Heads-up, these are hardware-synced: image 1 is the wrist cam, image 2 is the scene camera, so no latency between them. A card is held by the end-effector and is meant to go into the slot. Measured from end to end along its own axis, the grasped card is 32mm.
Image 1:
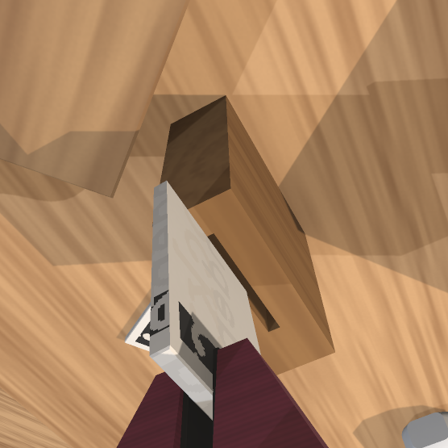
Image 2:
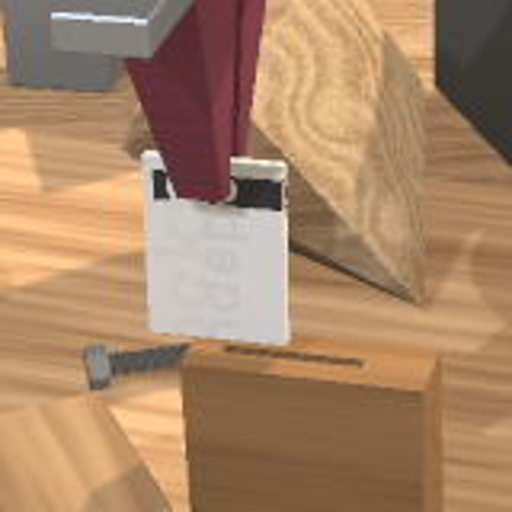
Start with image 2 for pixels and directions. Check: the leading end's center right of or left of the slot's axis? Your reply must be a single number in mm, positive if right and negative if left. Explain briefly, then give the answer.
Leading end at [218, 337], slot at [292, 356]
Gap along the axis ≈ 2.3 mm
Pushed straight in, it lands at [219, 348]
Its miss has a component of 72.5 px left
Scale that way ≈ 5.94 px/mm
Offset = 72.5 / 5.94 = 12.2 mm
=> -12.2
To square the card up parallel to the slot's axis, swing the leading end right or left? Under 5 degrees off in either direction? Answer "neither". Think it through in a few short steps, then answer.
Leading end at [218, 337]
20 mm back along its center line: [215, 226]
If it were straight, that would be at [212, 232]
The difference has a component of 3.6 px right
At about 6.09 px/mm, that's 3.6 / 6.09 = 0.6 mm
Its rear end leans asin(0.6 / 20) = 2° that way, so its leading end points left
=> neither
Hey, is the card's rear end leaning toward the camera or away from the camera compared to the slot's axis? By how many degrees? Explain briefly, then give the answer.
If it were straight, the card would be seen about 59° from end-on
It's seen about 65° from end-on
Its rear end leans 65 - 59 = 6° away from the camera, so its leading end points toward the camera
=> away, 6 degrees
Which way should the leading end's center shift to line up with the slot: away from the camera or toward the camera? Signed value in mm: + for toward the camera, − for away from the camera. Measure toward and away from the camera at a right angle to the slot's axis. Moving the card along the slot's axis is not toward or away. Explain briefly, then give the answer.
Image 2: leading end at [218, 337], slot at [292, 356]
Image 1: leading end at [203, 242], slot at [243, 286]
Let g be the gap along the axis, d the offset away from image 2's camera, and s the offset to the right in image 2
s ≈ -12.2 mm
In image 2 it looks 3.7 mm out along the axis: 0.86 g + 0.52 d + 0.01 s = 3.7
In image 1 it looks -7.0 mm out along the axis: 0.67 g - 0.5 d + 0.55 s = -7.0
Solving: g = 2.3 mm, d = 3.6 mm
=> 3.6
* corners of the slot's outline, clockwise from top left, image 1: [200, 239], [213, 233], [280, 327], [268, 332]
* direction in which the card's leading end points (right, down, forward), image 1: [-0.16, -0.51, 0.85]
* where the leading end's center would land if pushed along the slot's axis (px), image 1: [204, 234]
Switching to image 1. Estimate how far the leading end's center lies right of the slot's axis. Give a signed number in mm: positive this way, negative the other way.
-6.2
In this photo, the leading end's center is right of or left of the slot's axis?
left
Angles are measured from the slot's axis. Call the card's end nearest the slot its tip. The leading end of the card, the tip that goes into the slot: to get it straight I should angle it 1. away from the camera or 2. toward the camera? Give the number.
2
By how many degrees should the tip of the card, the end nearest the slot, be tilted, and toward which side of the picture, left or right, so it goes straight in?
5° to the right
